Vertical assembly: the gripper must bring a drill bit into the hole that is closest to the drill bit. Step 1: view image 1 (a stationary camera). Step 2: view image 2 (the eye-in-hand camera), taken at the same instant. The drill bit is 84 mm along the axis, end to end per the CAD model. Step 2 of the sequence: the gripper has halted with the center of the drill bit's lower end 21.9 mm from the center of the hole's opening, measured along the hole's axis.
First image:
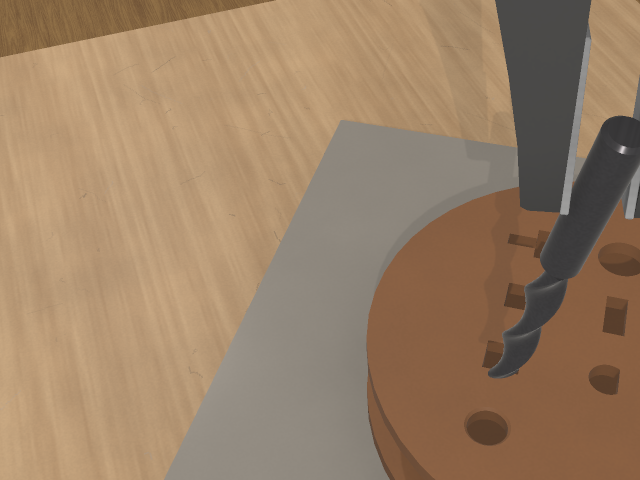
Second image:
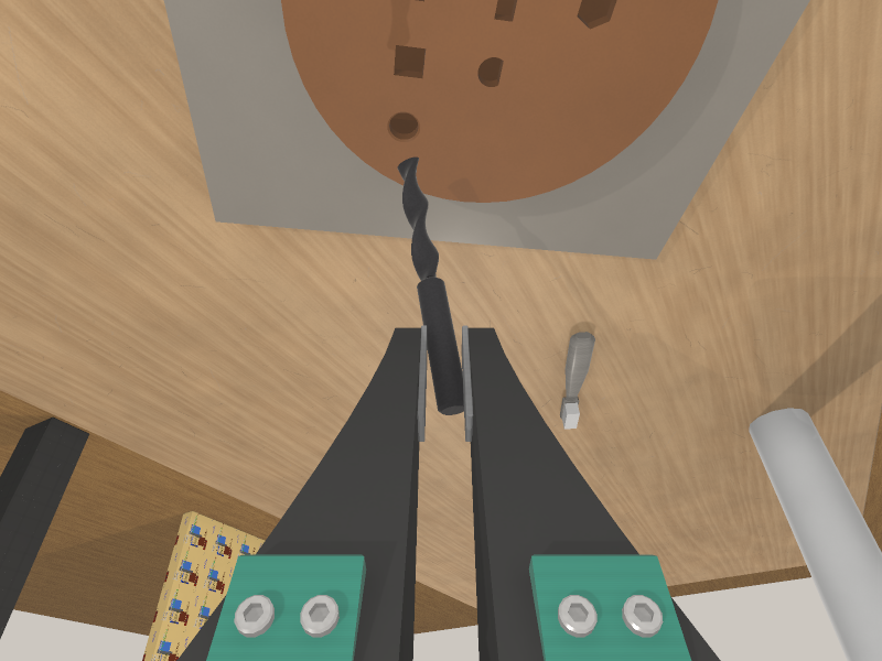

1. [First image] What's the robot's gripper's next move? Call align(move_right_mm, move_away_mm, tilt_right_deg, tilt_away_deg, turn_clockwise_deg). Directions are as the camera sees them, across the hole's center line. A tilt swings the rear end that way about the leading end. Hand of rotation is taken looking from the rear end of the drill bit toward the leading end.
align(-1.8, -0.3, -9, 11, 0)
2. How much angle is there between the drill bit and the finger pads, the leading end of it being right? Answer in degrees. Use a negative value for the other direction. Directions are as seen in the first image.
-9
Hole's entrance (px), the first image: (487, 426)
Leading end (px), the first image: (503, 370)
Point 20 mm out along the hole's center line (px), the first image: (494, 375)
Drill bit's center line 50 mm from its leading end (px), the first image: (565, 251)
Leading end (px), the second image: (408, 163)
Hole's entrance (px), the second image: (403, 127)
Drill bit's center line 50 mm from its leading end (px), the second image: (432, 295)
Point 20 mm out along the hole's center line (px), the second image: (402, 160)
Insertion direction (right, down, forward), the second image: [-0.03, -0.77, 0.64]
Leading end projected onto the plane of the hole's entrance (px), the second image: (409, 126)
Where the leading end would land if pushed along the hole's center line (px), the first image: (494, 426)
